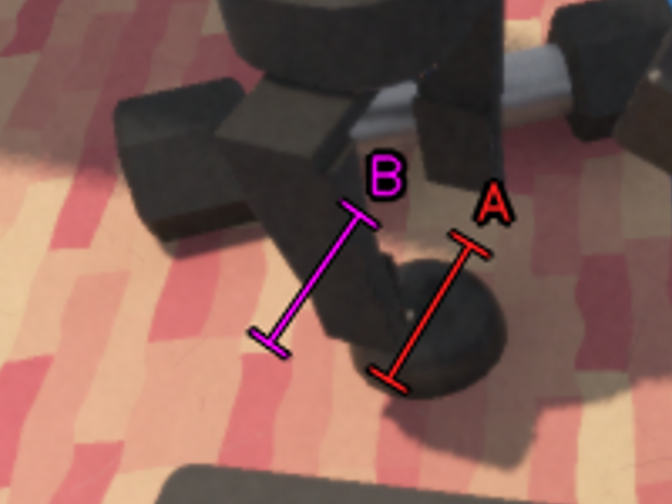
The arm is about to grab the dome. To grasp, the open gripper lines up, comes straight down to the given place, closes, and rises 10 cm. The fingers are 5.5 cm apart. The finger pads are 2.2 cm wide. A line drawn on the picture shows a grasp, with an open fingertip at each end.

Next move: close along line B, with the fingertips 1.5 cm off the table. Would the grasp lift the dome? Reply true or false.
false
